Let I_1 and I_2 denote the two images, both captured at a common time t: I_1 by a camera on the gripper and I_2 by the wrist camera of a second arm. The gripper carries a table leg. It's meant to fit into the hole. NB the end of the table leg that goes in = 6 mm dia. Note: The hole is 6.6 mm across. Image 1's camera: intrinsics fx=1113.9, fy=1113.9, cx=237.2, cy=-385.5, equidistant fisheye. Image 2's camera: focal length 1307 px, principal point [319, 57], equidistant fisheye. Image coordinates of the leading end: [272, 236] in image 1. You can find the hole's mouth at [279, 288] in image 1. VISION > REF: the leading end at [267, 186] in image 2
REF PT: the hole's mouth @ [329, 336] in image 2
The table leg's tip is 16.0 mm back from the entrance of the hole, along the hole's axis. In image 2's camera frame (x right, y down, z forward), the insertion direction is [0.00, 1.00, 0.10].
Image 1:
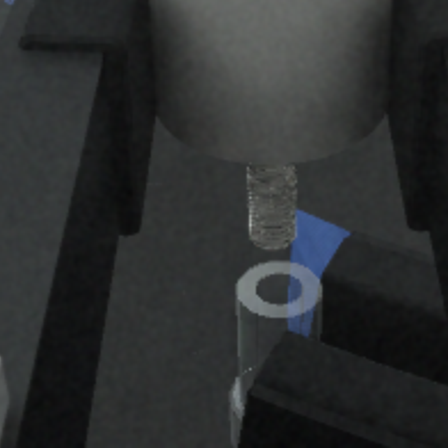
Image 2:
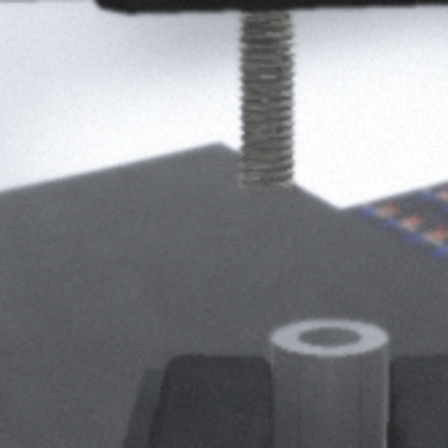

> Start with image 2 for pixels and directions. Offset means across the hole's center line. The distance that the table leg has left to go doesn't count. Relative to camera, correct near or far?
Far
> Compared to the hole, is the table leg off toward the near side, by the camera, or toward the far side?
Toward the near side, 2 mm.
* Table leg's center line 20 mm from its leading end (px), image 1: [271, 114]
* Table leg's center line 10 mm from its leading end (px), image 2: [267, 84]
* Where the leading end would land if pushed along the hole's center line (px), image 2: [269, 342]
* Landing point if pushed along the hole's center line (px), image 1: [272, 319]
